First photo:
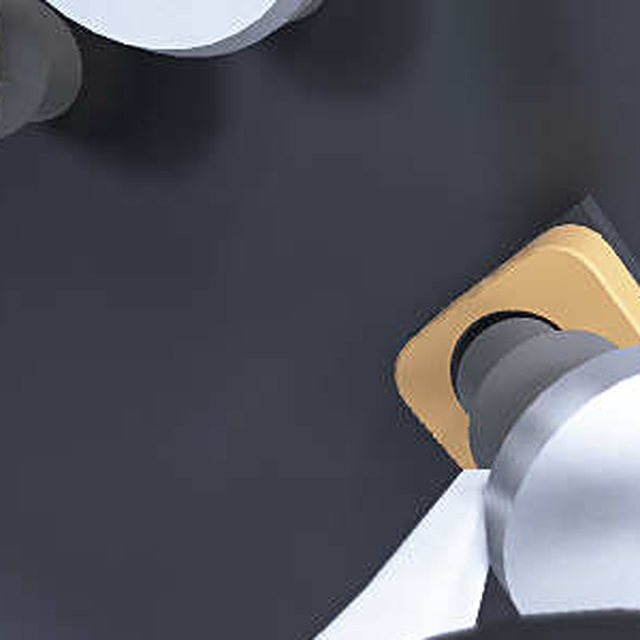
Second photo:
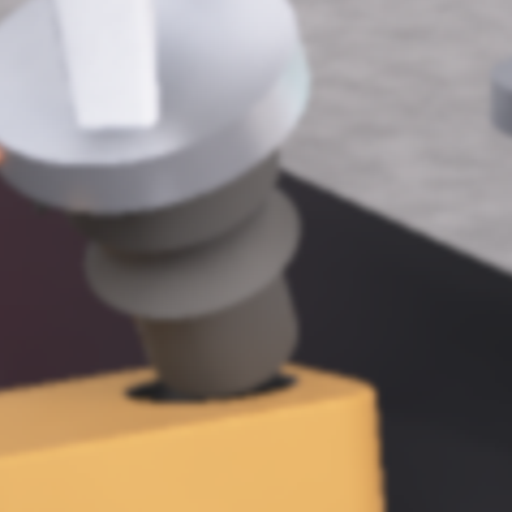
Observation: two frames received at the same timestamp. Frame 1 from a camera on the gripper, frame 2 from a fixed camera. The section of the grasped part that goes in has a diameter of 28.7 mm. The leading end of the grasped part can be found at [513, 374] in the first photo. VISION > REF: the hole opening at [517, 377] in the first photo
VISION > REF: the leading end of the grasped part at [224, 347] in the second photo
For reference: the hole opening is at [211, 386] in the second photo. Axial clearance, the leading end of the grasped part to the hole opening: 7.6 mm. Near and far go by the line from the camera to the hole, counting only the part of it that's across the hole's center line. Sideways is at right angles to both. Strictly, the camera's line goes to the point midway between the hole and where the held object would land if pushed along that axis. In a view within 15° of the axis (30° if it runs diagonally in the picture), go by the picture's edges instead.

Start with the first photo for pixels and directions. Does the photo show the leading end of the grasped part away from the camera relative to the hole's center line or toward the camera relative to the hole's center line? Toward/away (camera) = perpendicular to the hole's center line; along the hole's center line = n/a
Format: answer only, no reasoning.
Toward
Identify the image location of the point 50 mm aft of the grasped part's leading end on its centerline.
[609, 470]
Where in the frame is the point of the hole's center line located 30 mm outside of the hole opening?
[488, 424]
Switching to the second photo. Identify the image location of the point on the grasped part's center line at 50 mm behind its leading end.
[159, 142]
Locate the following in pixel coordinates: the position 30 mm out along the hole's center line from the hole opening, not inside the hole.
[197, 229]
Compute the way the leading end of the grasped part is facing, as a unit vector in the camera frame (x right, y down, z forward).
[0.11, 0.67, 0.74]
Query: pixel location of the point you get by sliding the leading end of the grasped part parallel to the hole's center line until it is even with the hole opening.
[228, 386]
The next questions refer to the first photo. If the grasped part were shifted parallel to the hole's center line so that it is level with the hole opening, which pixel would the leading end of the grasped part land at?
[520, 364]
